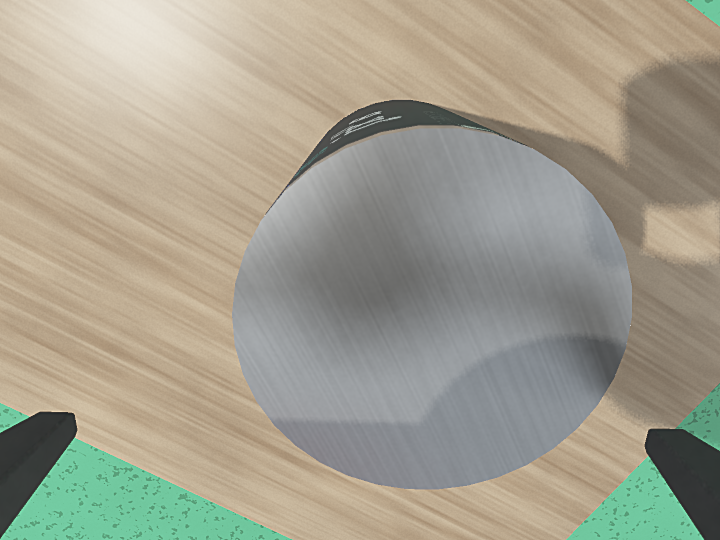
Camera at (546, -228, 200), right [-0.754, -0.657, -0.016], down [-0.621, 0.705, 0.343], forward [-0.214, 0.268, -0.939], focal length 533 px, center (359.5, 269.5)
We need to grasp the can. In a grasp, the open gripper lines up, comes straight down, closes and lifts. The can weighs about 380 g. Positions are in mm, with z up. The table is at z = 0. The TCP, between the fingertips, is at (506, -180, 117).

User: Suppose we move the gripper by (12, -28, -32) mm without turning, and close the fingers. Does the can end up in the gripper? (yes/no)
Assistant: yes
